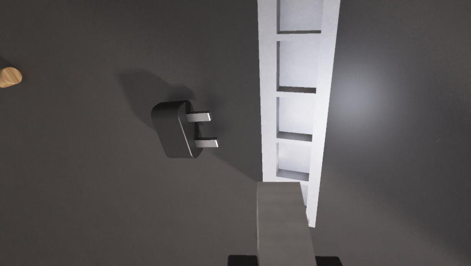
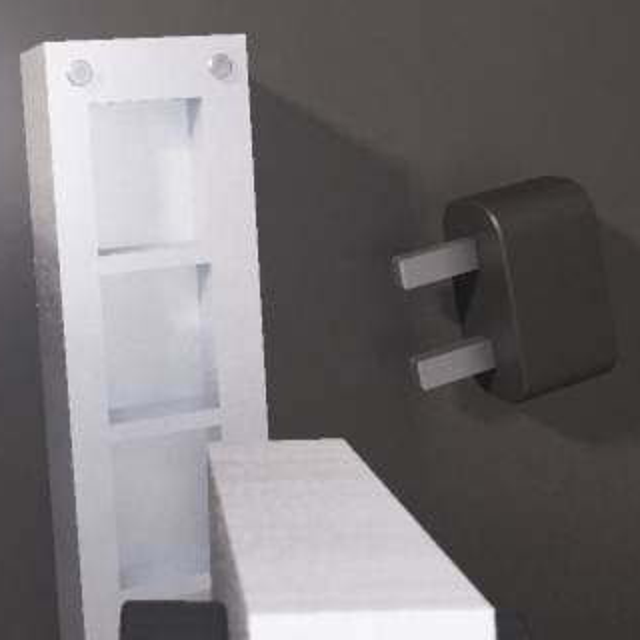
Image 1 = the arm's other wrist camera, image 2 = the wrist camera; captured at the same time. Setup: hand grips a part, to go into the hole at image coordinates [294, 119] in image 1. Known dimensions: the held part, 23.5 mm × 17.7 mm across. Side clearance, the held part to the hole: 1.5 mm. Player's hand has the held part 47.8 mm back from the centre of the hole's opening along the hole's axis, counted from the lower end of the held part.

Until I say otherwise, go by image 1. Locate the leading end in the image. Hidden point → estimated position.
[276, 199]
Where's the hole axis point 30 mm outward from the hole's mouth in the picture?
[285, 149]
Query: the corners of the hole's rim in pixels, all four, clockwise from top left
[276, 96], [315, 99], [311, 141], [276, 138]
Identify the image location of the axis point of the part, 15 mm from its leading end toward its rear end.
[279, 229]
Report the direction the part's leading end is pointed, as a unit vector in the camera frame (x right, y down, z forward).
[0.04, -0.61, 0.79]
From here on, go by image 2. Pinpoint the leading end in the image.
[277, 533]
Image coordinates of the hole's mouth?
[171, 506]
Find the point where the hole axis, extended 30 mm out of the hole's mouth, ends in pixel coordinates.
[232, 584]
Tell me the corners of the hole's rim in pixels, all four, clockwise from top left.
[110, 443], [221, 425], [229, 567], [119, 590]
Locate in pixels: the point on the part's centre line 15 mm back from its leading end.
[295, 576]
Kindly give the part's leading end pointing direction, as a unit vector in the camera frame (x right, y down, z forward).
[0.00, 0.07, 1.00]
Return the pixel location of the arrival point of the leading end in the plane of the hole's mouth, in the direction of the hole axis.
[166, 422]
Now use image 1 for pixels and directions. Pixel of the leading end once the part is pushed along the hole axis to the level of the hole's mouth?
[293, 142]
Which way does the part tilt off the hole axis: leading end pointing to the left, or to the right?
Left
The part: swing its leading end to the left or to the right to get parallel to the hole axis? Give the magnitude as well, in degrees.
17° right
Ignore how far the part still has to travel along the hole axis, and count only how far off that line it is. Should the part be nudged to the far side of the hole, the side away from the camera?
No
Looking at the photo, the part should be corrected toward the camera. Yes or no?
Yes
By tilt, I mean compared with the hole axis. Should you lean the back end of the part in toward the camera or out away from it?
toward
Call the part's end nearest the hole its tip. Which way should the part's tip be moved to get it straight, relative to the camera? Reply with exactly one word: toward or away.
away
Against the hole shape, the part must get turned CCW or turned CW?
CCW
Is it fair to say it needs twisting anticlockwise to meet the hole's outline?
Yes
